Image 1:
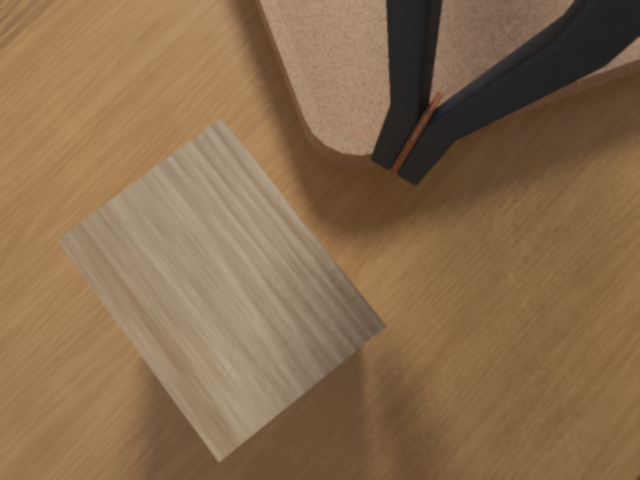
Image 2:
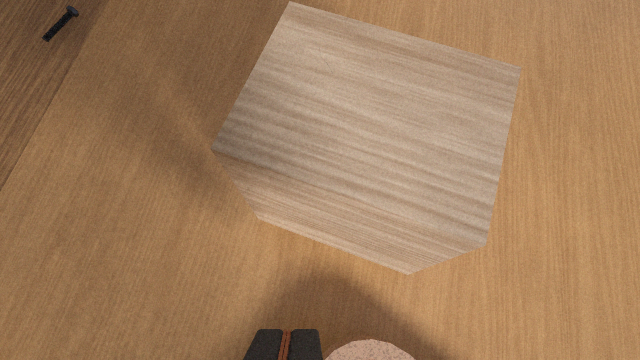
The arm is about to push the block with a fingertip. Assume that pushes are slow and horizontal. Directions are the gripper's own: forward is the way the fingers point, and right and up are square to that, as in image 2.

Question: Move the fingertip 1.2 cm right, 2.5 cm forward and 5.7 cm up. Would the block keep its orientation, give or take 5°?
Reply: No

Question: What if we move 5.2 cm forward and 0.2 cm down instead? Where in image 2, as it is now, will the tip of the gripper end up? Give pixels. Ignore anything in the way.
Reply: (297, 290)

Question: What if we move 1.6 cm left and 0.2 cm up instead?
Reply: (236, 340)
